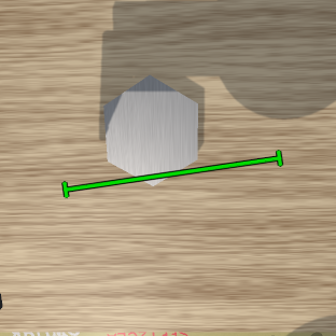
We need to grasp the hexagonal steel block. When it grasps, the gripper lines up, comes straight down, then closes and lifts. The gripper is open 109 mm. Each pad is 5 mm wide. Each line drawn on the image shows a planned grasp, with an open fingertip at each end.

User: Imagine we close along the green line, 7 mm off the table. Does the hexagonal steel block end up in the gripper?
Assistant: No.
